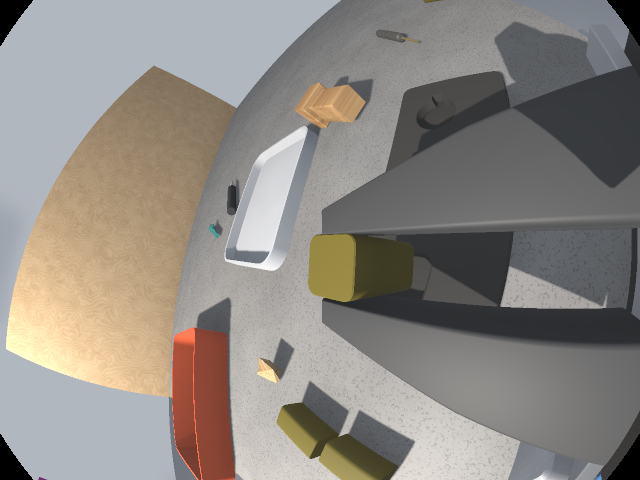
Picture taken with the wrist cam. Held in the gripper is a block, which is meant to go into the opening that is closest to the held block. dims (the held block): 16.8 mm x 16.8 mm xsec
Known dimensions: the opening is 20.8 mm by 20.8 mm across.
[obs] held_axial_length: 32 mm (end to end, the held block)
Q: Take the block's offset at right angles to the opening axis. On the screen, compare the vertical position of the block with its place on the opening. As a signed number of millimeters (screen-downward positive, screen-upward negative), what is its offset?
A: -3 mm
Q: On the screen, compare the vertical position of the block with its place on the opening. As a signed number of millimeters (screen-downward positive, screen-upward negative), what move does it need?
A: +3 mm
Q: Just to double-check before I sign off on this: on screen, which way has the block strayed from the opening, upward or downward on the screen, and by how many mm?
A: Upward, 3 mm
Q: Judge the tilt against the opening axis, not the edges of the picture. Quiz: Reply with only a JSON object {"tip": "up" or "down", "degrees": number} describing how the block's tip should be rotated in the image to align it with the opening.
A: {"tip": "down", "degrees": 13}
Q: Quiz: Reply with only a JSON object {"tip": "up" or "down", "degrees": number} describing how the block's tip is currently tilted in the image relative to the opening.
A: {"tip": "up", "degrees": 13}
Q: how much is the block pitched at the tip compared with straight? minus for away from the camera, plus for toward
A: -5°
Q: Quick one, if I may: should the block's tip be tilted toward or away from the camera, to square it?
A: Toward
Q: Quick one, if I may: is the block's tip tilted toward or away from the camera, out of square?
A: Away
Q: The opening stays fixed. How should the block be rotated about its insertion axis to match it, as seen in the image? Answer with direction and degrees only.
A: clockwise 8 degrees
